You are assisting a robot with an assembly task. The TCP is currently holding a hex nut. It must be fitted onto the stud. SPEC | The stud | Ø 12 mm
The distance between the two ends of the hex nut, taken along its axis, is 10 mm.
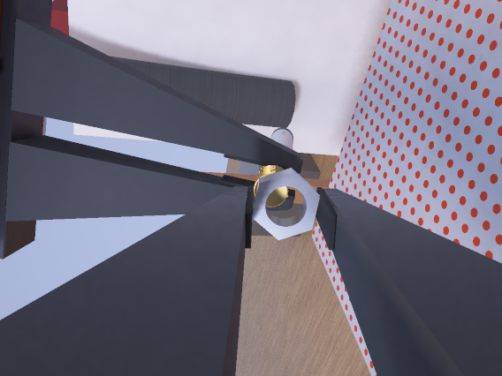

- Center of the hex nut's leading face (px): [284, 199]
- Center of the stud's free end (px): [270, 191]
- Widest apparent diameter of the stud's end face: 34 px
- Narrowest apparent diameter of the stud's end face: 33 px
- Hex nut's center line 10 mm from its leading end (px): [285, 206]
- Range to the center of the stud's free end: 14.5 cm
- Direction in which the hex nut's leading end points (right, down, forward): [0.00, -0.19, 0.98]
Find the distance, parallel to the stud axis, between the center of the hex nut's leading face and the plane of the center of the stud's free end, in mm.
Hard to tell when looking along the axis: probably 0 to 13 mm. A look from the side would help.
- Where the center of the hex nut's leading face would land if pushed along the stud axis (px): [284, 199]
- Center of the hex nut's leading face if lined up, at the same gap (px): [270, 191]
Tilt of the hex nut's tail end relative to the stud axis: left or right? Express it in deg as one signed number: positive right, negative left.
+5
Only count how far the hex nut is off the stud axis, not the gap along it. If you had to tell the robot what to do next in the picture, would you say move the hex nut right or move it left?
I'd say move it left.
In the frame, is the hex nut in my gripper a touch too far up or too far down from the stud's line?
down
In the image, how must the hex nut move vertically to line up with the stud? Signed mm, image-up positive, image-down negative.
+3 mm
